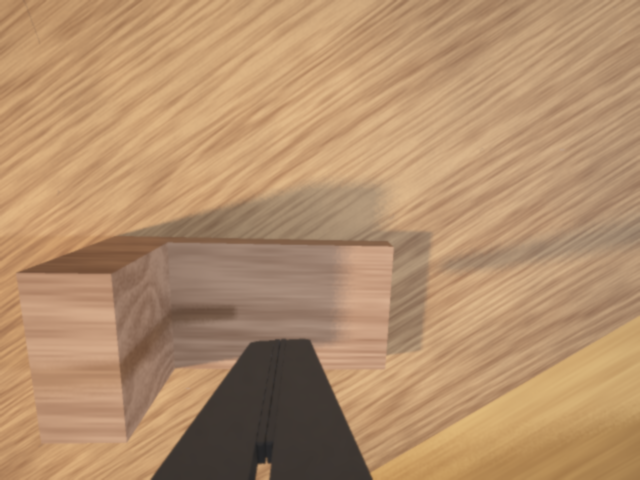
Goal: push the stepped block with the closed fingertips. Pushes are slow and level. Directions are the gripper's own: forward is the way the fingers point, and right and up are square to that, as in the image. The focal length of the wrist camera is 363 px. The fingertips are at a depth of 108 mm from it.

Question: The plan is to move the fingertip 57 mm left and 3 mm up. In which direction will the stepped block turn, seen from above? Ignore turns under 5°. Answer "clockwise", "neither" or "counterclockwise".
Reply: neither

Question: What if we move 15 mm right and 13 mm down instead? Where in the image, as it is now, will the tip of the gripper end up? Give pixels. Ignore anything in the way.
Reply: (333, 382)

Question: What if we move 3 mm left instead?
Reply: (269, 346)

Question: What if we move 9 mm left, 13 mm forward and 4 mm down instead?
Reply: (256, 338)

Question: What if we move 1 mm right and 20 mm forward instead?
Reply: (287, 318)
